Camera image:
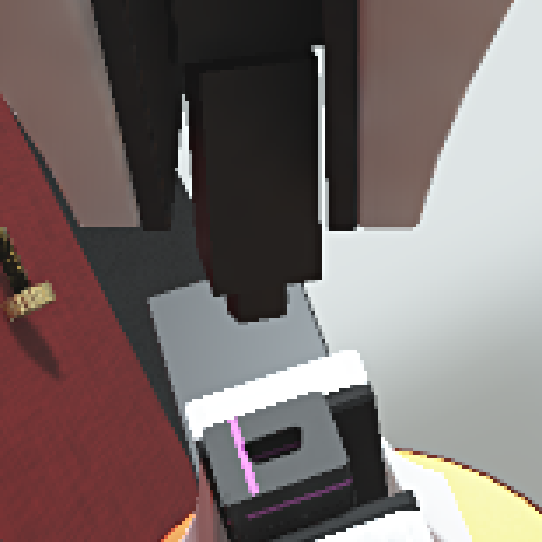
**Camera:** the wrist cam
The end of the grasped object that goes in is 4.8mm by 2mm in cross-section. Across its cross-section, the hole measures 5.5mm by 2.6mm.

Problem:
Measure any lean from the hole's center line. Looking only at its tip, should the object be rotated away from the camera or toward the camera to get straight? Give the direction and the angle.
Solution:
Away from the camera, 13.0°
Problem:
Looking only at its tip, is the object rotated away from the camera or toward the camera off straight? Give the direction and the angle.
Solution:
Toward the camera, 13.0°
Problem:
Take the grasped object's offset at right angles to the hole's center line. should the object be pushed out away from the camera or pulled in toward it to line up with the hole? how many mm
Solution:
pushed out away from the camera, 2.2 mm
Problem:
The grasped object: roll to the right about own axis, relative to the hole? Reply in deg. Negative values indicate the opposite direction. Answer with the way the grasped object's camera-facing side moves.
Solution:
-0.5
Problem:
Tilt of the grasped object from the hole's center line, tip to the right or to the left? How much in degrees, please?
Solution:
left, 9.7°
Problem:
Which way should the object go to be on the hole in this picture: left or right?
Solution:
left
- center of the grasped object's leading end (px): [259, 313]
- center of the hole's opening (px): [273, 445]
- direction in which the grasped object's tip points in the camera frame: [-0.01, 0.86, 0.50]
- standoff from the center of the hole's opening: 20.9 mm
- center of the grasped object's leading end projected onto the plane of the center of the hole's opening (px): [297, 460]
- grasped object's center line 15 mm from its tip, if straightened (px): [225, 177]
